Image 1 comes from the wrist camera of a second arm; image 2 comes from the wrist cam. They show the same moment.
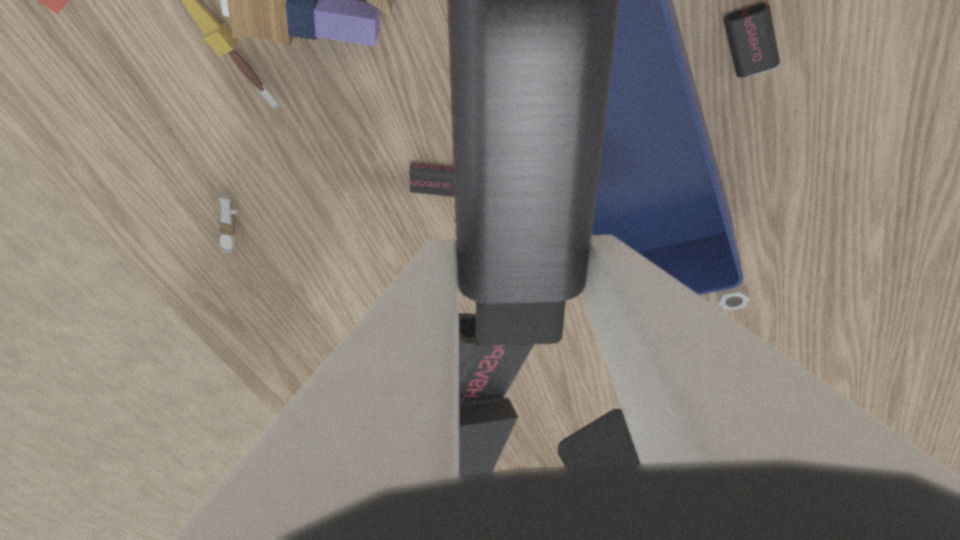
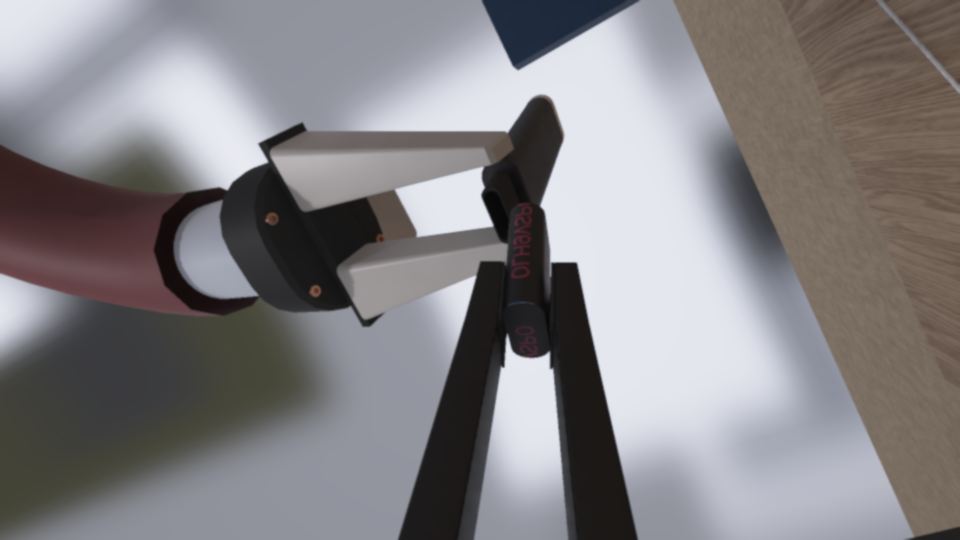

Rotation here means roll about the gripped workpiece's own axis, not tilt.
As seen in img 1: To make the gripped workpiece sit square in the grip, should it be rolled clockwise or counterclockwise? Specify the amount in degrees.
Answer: 7° counterclockwise
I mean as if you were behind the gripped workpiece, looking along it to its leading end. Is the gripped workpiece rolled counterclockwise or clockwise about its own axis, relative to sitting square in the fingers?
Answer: Counterclockwise
